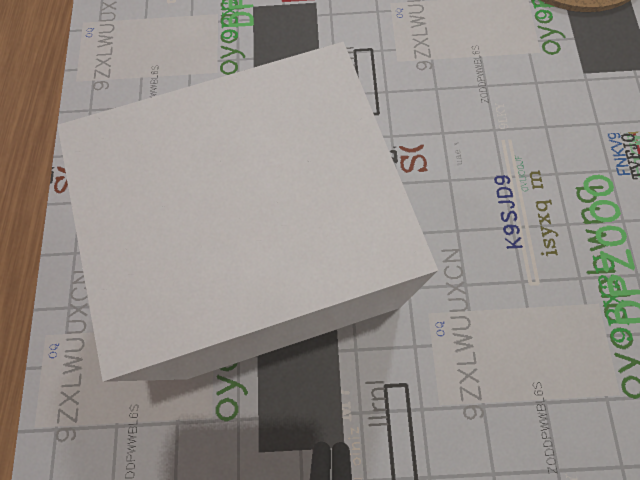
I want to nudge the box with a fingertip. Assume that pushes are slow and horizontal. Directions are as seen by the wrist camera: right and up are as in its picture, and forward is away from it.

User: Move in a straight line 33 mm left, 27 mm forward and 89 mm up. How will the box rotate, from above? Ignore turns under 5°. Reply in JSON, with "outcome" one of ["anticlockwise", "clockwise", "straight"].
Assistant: {"outcome": "straight"}

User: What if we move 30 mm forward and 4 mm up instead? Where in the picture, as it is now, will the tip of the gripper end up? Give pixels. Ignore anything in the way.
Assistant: (329, 425)

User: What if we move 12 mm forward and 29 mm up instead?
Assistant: (330, 374)

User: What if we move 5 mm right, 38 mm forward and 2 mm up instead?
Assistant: (342, 421)

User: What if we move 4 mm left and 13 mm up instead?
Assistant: (318, 434)
